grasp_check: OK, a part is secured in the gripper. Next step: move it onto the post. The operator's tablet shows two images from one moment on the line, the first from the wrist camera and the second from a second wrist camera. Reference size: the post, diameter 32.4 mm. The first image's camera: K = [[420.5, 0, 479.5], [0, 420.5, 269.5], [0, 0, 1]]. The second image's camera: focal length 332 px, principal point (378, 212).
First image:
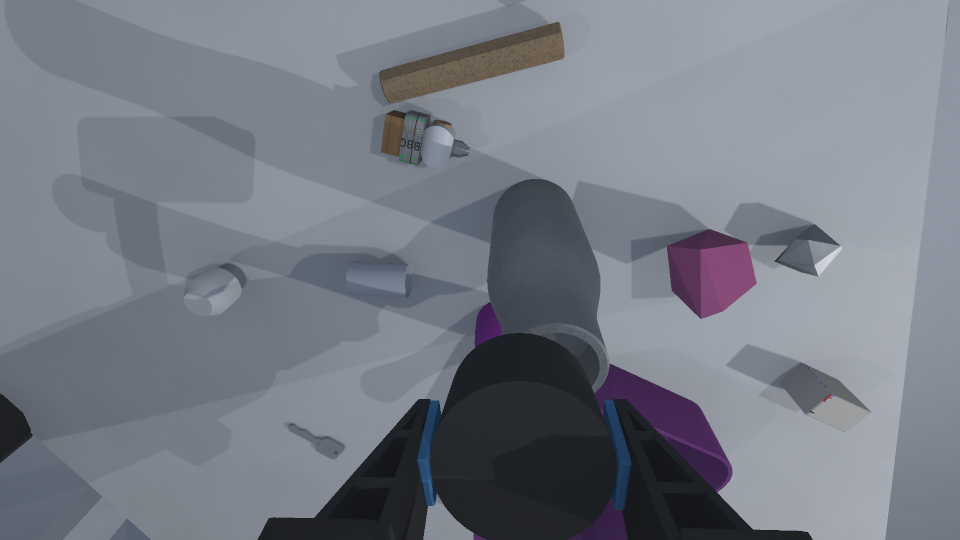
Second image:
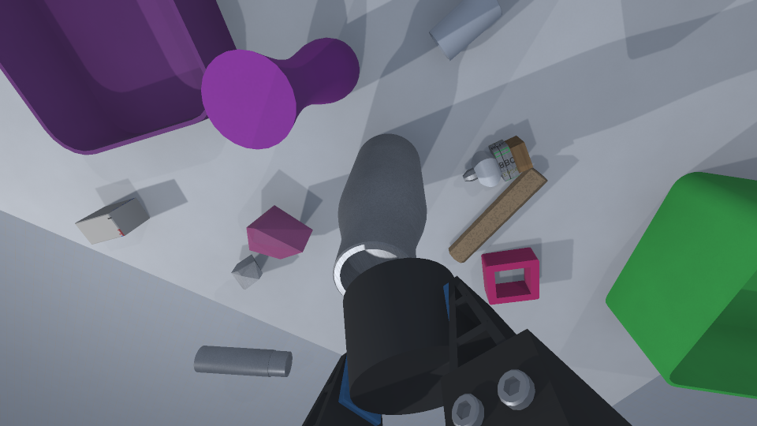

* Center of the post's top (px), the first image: (554, 368)
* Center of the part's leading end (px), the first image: (520, 399)
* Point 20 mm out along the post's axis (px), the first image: (561, 420)
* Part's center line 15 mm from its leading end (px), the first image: (521, 431)
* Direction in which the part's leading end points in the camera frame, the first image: [0.08, -0.19, 0.98]
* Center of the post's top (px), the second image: (374, 278)
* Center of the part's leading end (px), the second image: (400, 297)
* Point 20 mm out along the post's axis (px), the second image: (370, 317)
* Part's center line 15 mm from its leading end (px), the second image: (410, 338)
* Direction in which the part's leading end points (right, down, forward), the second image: [-0.14, -0.62, 0.77]
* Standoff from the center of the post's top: 16 mm
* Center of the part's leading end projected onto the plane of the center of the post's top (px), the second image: (400, 267)
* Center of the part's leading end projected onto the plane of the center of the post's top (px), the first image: (519, 361)

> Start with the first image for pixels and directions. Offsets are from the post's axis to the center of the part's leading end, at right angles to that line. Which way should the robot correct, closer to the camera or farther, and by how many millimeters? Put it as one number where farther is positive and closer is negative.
+4 mm

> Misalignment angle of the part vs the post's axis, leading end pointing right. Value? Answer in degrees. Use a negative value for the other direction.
-1

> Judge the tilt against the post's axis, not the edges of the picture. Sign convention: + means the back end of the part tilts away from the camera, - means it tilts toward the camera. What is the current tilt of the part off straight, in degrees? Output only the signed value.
-17

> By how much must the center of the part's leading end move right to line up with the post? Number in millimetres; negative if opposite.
+10

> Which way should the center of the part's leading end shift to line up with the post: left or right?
Right
